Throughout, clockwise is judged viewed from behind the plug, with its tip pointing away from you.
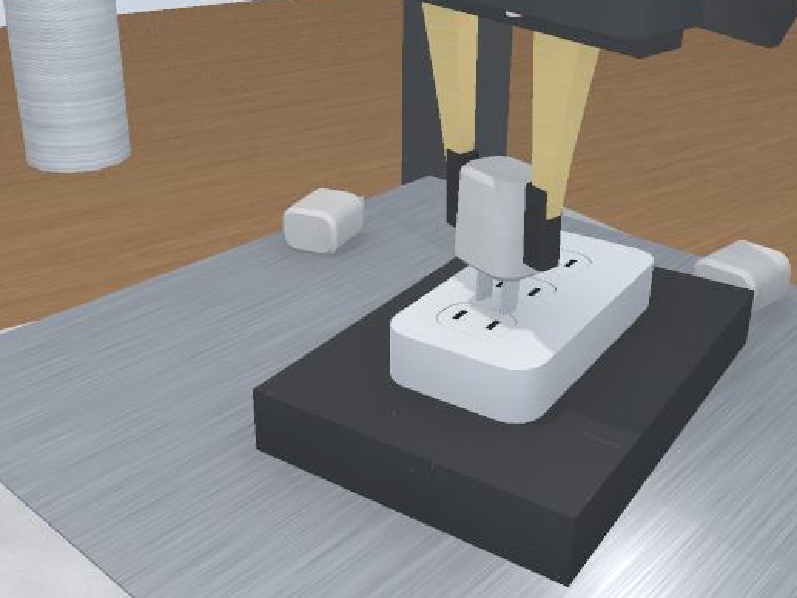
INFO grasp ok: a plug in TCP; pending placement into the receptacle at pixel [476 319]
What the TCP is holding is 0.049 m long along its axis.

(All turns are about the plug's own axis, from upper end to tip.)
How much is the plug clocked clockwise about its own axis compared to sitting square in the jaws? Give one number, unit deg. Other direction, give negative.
0
